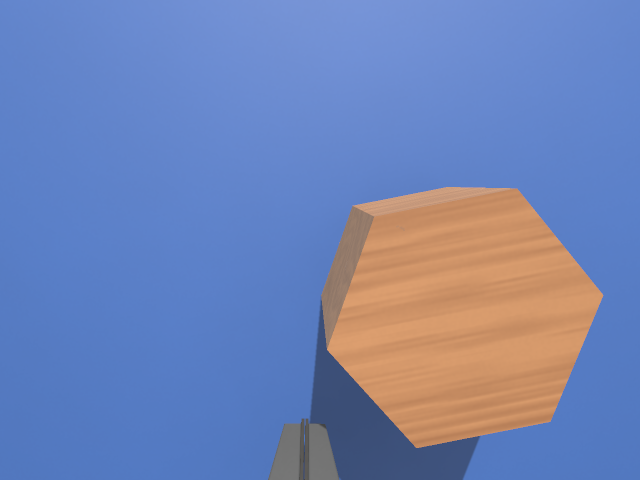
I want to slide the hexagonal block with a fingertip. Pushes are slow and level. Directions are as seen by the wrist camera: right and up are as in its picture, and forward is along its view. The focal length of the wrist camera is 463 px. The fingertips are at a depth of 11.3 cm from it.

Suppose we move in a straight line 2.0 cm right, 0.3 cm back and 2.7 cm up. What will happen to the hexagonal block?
It slides along with almost no turn.

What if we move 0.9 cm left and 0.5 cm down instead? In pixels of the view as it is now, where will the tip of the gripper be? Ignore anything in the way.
(269, 464)
